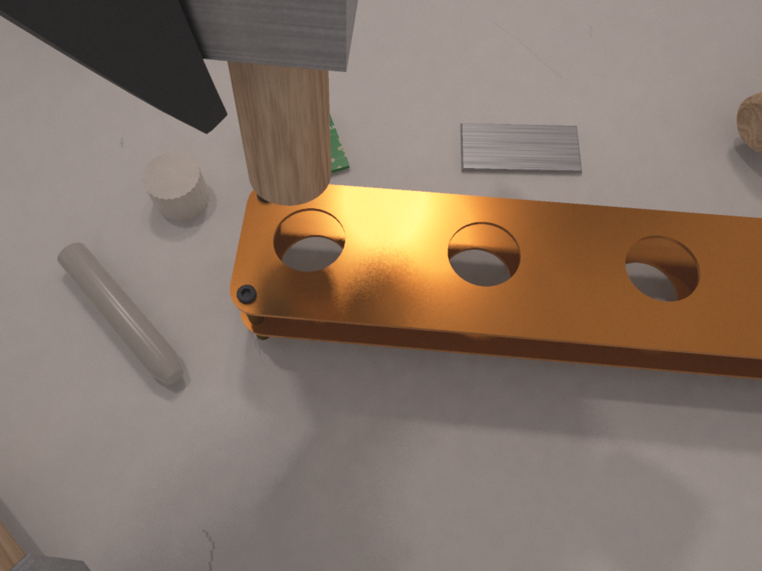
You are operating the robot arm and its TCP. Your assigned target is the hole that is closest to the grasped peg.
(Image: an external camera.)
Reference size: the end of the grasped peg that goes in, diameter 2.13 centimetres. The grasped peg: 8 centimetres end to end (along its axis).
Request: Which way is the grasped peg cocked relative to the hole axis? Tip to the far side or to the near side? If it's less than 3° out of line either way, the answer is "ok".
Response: Near side

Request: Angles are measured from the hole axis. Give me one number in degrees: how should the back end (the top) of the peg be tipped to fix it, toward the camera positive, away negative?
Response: +6°

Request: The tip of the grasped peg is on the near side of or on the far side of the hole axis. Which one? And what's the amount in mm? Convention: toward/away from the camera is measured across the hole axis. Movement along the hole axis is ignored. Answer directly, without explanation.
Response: Far side, 3 mm

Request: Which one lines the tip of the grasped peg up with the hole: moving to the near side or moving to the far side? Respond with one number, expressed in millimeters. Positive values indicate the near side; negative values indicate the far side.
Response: 3

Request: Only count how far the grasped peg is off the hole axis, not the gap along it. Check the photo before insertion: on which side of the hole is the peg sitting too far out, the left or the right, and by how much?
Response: The left, 2 mm

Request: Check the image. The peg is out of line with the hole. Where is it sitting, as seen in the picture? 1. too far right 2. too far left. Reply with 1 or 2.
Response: 2
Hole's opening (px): (309, 239)
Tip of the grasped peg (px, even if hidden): (290, 178)
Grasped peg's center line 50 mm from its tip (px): (273, 13)
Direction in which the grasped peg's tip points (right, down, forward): [-0.04, 0.52, 0.86]
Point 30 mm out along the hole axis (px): (298, 183)

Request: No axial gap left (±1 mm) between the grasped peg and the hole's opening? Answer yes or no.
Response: No
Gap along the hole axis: 29 mm
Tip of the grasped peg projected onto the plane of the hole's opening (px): (302, 232)
